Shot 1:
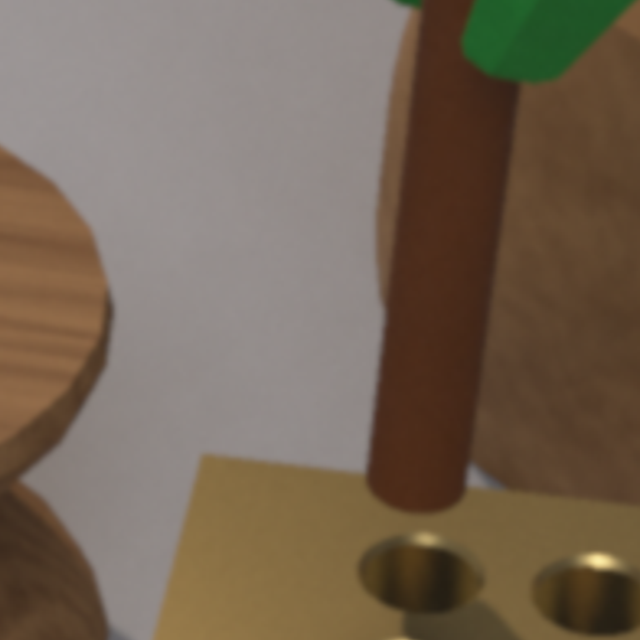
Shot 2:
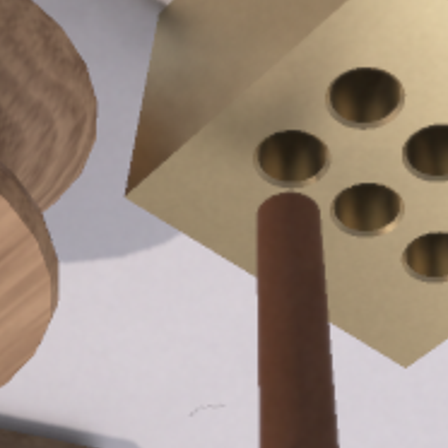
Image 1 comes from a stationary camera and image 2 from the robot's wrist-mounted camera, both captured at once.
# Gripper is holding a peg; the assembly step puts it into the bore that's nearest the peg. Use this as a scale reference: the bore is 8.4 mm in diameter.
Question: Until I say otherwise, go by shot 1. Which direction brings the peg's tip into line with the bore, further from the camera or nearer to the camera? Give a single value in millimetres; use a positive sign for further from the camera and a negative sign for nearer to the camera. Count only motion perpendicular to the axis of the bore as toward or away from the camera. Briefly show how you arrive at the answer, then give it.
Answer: Shot 1: tip at (415, 481), bore at (421, 573)
Shot 2: tip at (288, 216), bore at (292, 159)
Let g be the gap along the axis, d the offset away from shot 1's camera, and s the offset to the right in shot 1
s ≈ -0.8 mm
In shot 1 it looks 6.7 mm out along the axis: 0.78 g + 0.63 d = 6.7
In shot 2 it looks 6.4 mm out along the axis: 0.67 g - 0.44 d - 0.6 s = 6.4
Solving: g = 8.7 mm, d = -0.2 mm
So: 0.2
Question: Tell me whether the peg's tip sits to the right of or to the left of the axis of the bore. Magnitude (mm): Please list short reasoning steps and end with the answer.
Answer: Tip at (415, 481), bore at (421, 573)
Gap along the axis ≈ 8.8 mm
Pushed straight in, it lands at (410, 574)
Its miss has a component of 10.7 px to the left
Scale that way ≈ 13.61 px/mm
Offset = 10.7 / 13.61 = 0.8 mm
So: Left, 0.8 mm
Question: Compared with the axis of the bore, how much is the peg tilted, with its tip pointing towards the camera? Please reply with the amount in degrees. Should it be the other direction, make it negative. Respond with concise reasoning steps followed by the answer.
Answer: If it were straight, the peg would be seen about 52° from end-on
It's seen about 51° from end-on
Its tail end leans 52 - 51 = 1° nearer to the camera, so its tip points further from the camera
So: -1
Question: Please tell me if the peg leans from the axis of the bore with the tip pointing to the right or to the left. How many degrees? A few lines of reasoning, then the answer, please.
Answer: Tip at (415, 481)
30 mm back along its center line: (457, 150)
If it were straight, that would be at (435, 143)
The difference has a component of 23.0 px to the right
At about 14.47 px/mm, that's 23.0 / 14.47 = 1.6 mm
Its tail end leans asin(1.6 / 30) = 3° that way, so its tip points to the left
So: Left, 3 degrees
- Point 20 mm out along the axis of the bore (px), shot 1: (434, 357)
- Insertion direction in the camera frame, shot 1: [0.04, 0.84, 0.55]
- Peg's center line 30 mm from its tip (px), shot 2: (298, 439)
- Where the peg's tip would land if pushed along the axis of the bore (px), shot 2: (289, 164)
